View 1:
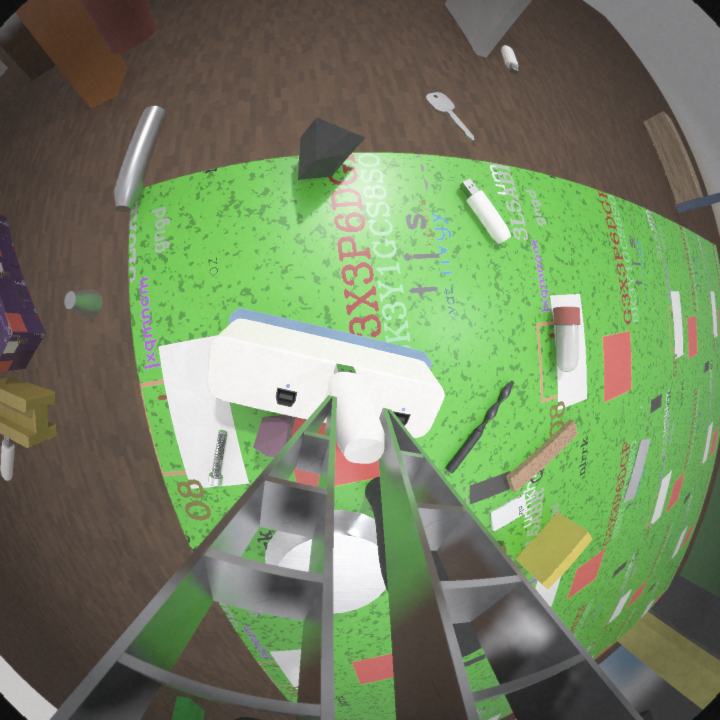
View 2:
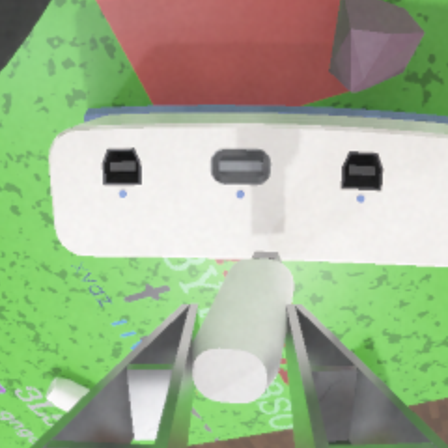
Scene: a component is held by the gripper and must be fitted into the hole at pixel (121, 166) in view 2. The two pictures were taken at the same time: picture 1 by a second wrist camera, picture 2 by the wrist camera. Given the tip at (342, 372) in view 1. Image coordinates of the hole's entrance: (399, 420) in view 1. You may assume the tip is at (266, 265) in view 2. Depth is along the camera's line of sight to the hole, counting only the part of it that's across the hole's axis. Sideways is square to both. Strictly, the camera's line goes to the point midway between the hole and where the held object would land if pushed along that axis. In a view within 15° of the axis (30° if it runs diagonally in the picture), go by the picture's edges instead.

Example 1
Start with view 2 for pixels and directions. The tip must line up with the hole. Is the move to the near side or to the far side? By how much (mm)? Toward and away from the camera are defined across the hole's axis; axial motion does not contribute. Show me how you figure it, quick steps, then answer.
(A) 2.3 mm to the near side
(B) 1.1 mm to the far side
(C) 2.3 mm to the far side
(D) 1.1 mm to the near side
View 2: tip at (266, 265), hole at (121, 166)
View 1: tip at (342, 372), hole at (399, 420)
Let g be the gap along the axis, d the offset away from view 2's camera, and s the offset to the right in view 2
s ≈ 42.1 mm
In view 2 it looks -14.9 mm out along the axis: 0.32 g + 0.84 d - 0.45 s = -14.9
In view 1 it looks -27.7 mm out along the axis: 0.59 g - 0.34 d - 0.73 s = -27.7
Solving: g = 6.5 mm, d = 2.3 mm
Answer: A
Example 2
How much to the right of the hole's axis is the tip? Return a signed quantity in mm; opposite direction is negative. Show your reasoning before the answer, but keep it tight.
Tip at (266, 265), hole at (121, 166)
Gap along the axis ≈ 6.3 mm
Pushed straight in, it lands at (266, 257)
Its miss has a component of 172.2 px right
Scale that way ≈ 4.09 px/mm
Offset = 172.2 / 4.09 = 42.1 mm
Answer: +42.1
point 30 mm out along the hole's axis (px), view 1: (412, 458)
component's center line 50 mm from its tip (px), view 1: (363, 447)
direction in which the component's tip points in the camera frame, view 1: [-0.17, -0.41, 0.89]
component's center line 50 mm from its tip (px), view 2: (231, 371)
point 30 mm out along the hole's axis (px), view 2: (81, 195)
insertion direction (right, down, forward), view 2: [0.06, -0.43, 0.90]
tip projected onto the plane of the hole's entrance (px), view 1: (342, 366)
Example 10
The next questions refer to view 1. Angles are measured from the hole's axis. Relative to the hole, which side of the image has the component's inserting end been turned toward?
Left
